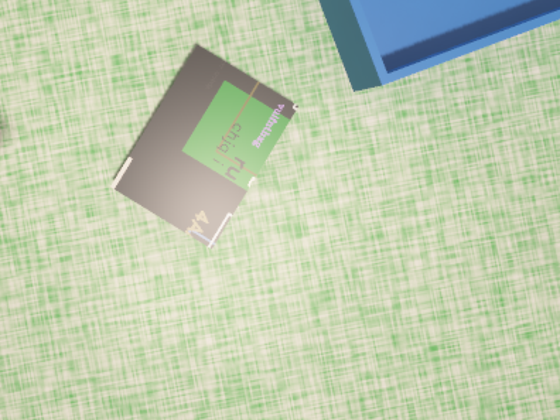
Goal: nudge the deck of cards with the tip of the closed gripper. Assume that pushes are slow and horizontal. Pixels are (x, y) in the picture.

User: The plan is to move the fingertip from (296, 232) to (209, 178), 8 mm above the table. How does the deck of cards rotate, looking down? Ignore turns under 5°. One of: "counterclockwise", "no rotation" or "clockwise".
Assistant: clockwise
